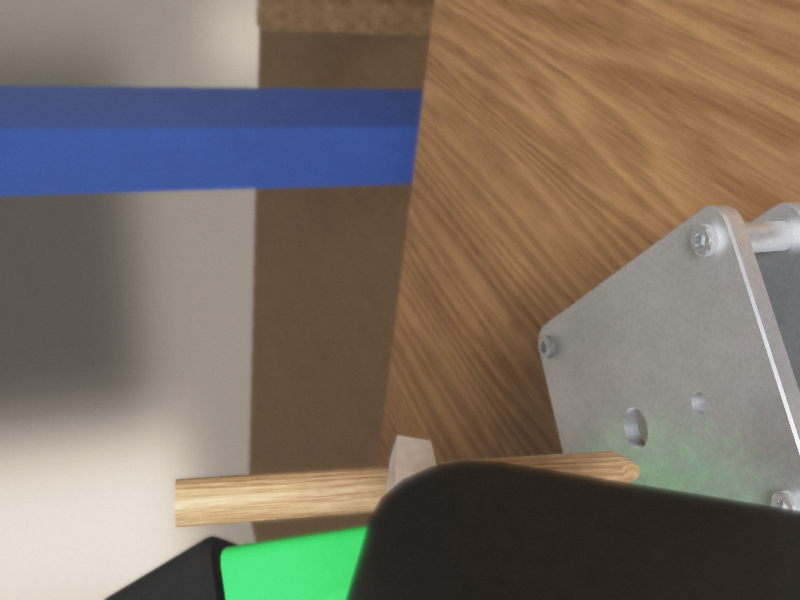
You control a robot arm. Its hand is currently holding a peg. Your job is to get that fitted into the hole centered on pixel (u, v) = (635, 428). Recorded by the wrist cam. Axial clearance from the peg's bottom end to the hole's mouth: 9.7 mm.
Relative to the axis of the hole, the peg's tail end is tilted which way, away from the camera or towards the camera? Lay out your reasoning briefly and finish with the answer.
If it were straight, the peg would be seen about 58° from end-on
It's seen about 63° from end-on
Its tail end leans 63 - 58 = 5° away from the camera, so its tip points towards the camera
So: away
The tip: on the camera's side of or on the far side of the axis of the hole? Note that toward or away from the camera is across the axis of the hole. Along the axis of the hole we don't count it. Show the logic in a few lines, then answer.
Tip at [636, 470], hole at [635, 428]
Gap along the axis ≈ 9.7 mm
Pushed straight in, it lands at [684, 462]
Its miss has a component of 40.7 px towards the camera
Scale that way ≈ 3.19 px/mm
Offset = 40.7 / 3.19 = 12.8 mm
So: camera's side
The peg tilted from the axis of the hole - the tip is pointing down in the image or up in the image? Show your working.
Tip at [636, 470]
50 mm back along its center line: [345, 491]
If it were straight, that would be at [353, 514]
The difference has a component of 24.1 px up in the image
At about 6.64 px/mm, that's 24.1 / 6.64 = 3.6 mm
Its tail end leans asin(3.6 / 50) = 4° that way, so its tip points down in the image
So: down
